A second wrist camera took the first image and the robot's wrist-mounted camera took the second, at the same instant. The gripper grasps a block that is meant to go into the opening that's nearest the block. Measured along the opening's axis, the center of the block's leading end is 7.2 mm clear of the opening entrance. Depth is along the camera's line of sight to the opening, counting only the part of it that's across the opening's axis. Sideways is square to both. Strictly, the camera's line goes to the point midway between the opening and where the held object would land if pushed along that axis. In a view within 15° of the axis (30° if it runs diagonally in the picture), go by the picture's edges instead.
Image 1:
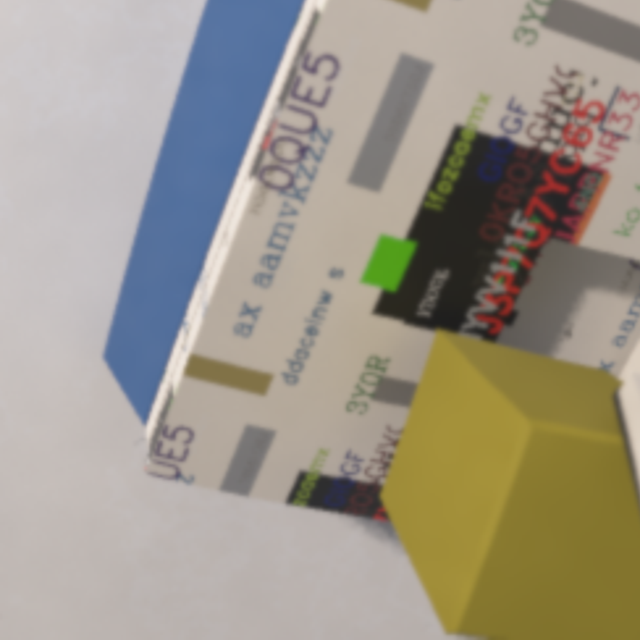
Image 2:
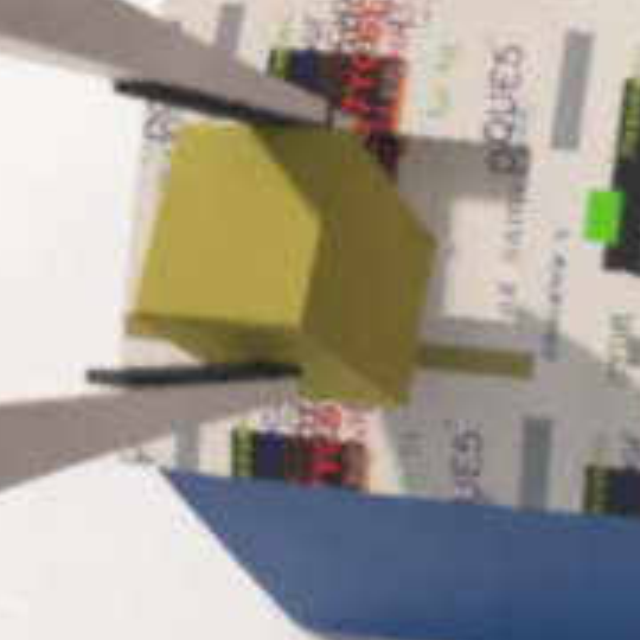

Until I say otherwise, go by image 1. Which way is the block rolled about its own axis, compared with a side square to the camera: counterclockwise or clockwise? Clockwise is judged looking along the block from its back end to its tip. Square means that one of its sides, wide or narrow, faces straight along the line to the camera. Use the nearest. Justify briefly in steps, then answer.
Across its tip, its midline runs from (466, 507) to (520, 354)
Square to the camera, that would run from (425, 485) to (559, 378)
So it's rolled about 34° counterclockwise
Answer: counterclockwise
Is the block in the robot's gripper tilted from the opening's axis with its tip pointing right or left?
left
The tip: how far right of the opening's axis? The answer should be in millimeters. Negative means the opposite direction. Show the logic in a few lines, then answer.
Tip at (493, 432), opening at (587, 333)
Gap along the axis ≈ 7.2 mm
Pushed straight in, it lands at (478, 400)
Its miss has a component of 128.4 px left
Scale that way ≈ 7.5 px/mm
Offset = 128.4 / 7.5 = 17.1 mm
Answer: -17.1
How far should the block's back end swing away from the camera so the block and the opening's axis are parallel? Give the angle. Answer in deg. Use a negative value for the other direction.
17
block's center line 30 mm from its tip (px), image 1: (579, 527)
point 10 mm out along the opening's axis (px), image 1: (616, 374)
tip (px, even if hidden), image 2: (345, 317)
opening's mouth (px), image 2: (438, 225)
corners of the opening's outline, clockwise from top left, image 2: (369, 130), (532, 145), (513, 321), (349, 305)
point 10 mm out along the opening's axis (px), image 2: (422, 221)
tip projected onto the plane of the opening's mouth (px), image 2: (359, 316)
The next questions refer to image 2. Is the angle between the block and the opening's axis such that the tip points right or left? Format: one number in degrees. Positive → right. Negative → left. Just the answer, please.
5
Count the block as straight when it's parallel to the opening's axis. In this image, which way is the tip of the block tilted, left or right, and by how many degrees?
Right, 5 degrees
